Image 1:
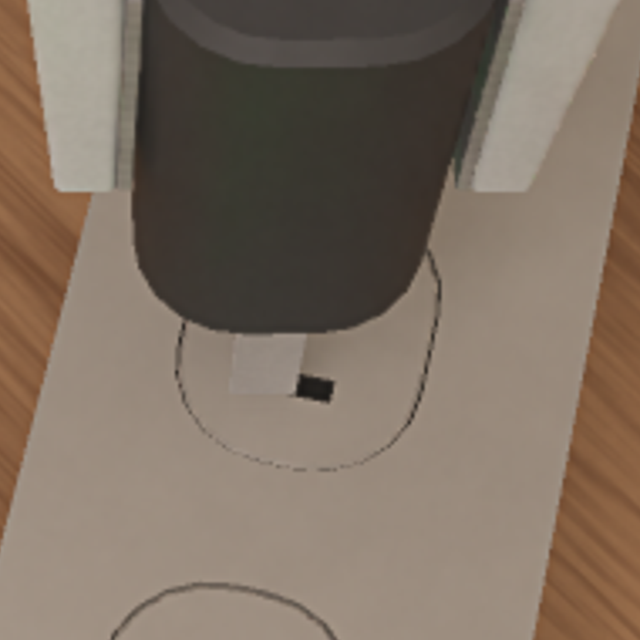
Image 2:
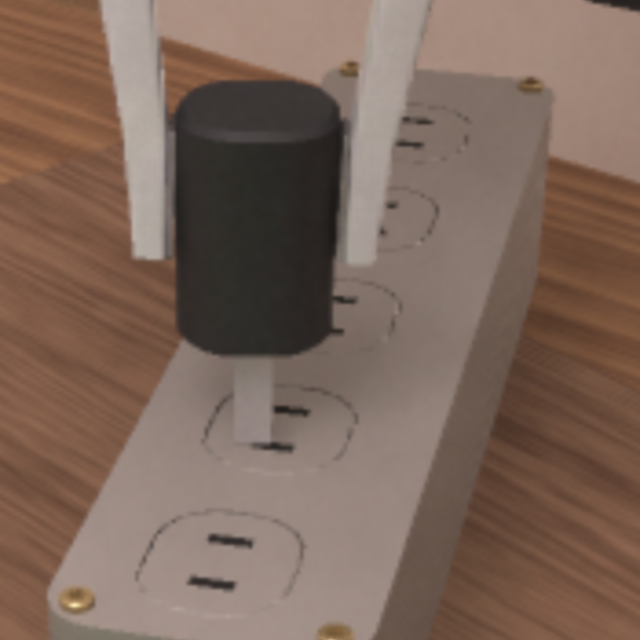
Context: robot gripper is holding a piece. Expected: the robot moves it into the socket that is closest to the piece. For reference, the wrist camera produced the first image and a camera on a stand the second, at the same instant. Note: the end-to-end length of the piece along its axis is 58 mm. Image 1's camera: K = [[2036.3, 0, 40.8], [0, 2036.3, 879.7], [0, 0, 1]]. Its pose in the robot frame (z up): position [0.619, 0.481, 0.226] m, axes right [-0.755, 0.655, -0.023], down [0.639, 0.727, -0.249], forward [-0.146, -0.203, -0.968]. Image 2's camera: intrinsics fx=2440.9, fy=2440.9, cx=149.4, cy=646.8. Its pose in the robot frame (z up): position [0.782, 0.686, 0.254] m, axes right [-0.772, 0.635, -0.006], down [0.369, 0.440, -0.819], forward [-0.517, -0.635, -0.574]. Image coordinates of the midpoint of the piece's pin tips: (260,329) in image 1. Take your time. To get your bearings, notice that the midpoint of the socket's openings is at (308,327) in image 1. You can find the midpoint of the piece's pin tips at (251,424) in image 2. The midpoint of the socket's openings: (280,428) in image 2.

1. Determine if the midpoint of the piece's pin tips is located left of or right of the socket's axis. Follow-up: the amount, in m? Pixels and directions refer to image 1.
0.0047 m left

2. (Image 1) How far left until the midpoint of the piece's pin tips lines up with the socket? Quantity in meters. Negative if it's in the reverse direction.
-0.0047

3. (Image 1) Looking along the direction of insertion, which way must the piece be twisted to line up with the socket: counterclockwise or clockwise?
clockwise

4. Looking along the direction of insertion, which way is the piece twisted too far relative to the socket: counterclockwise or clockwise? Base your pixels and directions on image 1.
counterclockwise

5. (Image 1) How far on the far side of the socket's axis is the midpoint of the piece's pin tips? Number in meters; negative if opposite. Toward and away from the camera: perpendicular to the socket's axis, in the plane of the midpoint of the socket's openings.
-0.0018

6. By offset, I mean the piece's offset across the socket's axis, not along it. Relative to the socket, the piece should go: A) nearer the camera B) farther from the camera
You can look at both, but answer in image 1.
B
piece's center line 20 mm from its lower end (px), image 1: (278,214)
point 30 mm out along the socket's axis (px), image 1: (345,146)
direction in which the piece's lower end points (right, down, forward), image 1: [0.02, 0.25, 0.97]
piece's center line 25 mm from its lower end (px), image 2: (254,292)
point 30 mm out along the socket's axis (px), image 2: (284,269)
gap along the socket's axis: 0.0013 m
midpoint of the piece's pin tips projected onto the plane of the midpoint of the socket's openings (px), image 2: (251,430)
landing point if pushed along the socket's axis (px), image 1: (259,336)

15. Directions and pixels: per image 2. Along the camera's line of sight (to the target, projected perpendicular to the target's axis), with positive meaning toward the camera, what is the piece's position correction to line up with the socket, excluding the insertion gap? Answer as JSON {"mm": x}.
{"mm": -1.0}

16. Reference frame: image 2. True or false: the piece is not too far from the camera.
True
